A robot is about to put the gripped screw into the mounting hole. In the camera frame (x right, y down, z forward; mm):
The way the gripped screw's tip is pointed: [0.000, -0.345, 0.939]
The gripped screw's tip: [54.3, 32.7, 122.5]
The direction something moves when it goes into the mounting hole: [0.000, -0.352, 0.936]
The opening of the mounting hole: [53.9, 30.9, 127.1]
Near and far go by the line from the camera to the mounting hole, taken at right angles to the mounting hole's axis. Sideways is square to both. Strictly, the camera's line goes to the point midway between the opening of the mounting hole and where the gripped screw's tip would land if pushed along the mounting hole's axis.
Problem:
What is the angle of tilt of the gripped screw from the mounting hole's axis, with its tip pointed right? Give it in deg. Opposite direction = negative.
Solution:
0

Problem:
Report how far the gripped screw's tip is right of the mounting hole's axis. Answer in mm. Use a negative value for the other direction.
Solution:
0.3

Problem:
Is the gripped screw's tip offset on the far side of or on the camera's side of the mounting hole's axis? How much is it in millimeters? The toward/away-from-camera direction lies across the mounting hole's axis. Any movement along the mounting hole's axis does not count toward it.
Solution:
Far side, 0.2 mm

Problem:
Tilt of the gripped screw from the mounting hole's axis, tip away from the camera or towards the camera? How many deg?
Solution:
0 degrees
